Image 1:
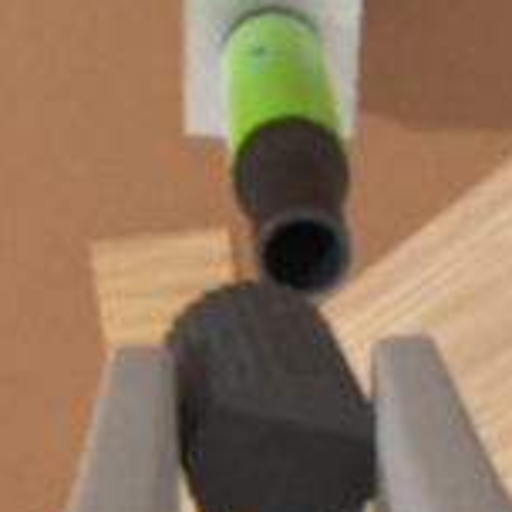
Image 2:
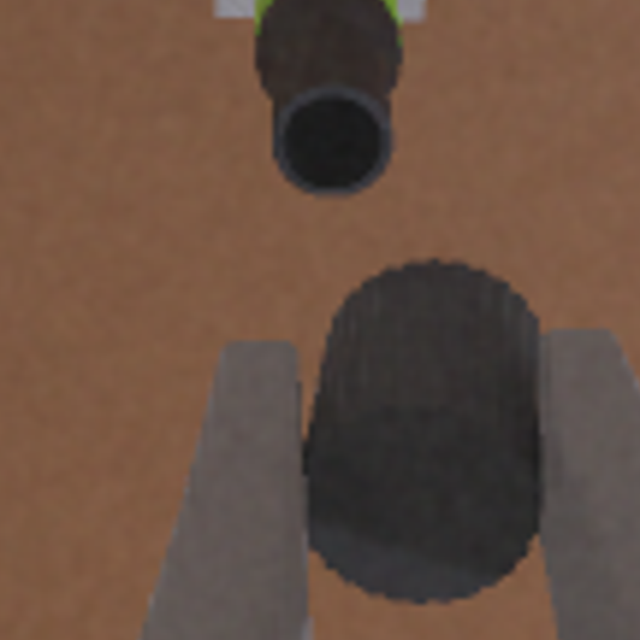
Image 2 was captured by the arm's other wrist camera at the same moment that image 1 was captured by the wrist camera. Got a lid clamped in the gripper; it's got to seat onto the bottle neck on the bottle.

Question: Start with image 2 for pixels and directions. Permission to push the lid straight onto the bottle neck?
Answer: Not yet. Tilt the lid's tail end 7° right and 3° towards the camera, pivoting on its leading end. Shift the lid 7.2 mm left and 4.9 mm towards the camera. Then guide it straight on.
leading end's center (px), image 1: (247, 364)
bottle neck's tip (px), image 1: (302, 255)
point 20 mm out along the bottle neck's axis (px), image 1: (315, 335)
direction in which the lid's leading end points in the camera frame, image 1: [-0.16, -0.44, 0.88]
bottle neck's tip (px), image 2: (332, 143)
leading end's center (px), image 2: (436, 356)
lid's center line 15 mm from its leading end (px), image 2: (423, 459)
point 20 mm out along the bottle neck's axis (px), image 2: (336, 233)
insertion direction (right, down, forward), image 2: [-0.04, -0.50, 0.86]
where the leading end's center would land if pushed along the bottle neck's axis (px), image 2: (415, 185)
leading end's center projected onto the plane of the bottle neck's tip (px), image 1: (235, 221)

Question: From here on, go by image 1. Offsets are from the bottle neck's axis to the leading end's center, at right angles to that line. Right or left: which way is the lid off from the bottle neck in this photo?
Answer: It's off to the left.

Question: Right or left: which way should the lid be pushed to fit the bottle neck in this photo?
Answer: It should be pushed to the right.
